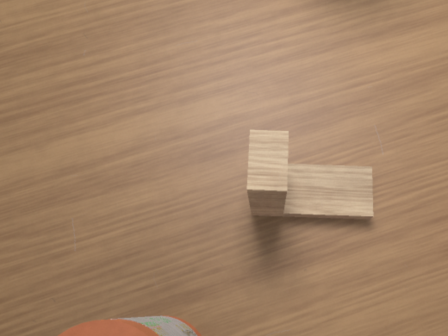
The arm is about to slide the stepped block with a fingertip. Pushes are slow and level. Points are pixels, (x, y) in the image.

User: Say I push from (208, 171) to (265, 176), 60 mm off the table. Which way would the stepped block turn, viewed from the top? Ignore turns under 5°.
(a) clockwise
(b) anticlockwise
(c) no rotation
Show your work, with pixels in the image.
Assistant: In the image, it goes mostly right.
The center of mass is at (287, 182). Projected to the push's height, it's at (289, 165).
The push's line passes below the center of mass.
Pushing right, below the center of mass, turns it counterclockwise.
Answer: b
